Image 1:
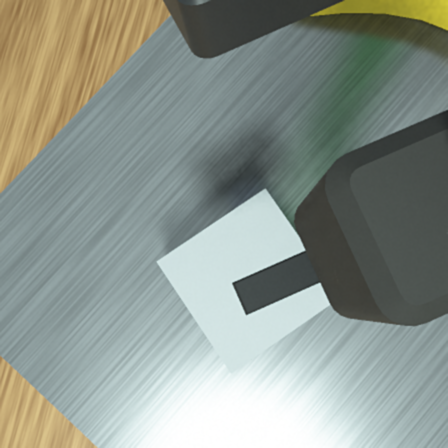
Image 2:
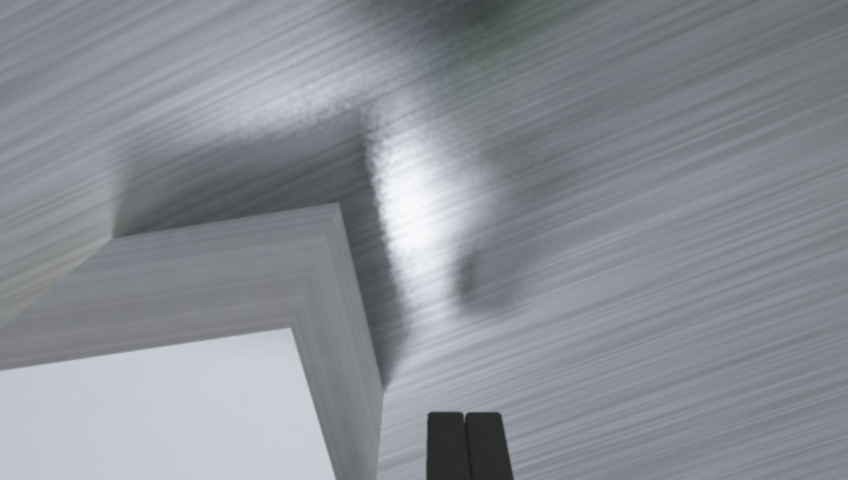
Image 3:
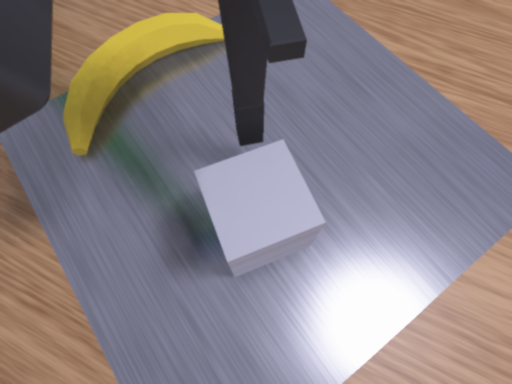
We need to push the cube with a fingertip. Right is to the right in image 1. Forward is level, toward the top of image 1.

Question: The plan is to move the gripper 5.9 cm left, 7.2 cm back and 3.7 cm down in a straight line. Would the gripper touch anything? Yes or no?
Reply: Yes
